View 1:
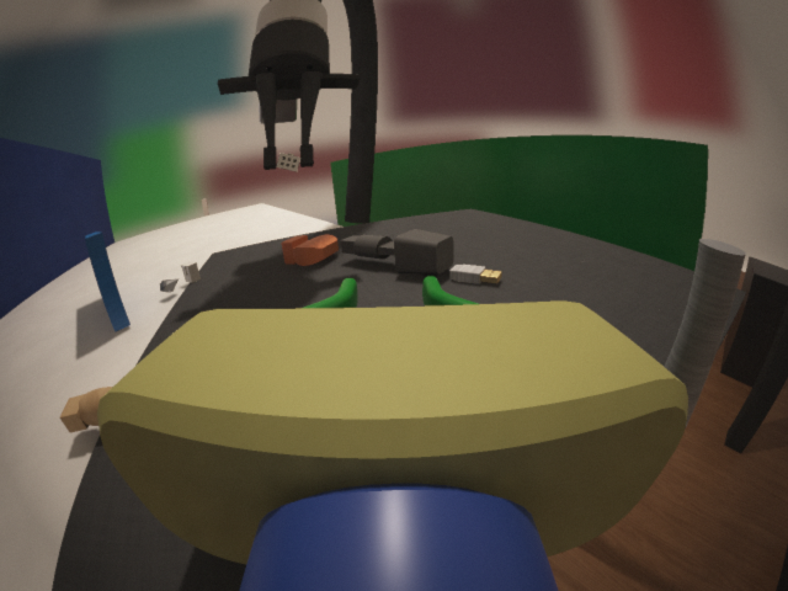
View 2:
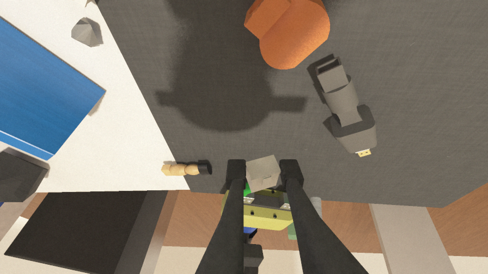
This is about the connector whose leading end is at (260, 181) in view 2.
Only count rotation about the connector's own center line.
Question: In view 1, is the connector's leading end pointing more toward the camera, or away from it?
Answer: Toward
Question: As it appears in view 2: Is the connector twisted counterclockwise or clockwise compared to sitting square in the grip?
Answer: Counterclockwise
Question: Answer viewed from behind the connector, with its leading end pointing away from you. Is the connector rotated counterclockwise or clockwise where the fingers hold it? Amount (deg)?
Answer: 17 degrees counterclockwise
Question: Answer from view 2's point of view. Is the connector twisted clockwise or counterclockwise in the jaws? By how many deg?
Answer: 17 degrees counterclockwise
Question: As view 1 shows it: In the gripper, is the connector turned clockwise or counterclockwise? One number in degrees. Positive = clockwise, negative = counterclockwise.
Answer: 17
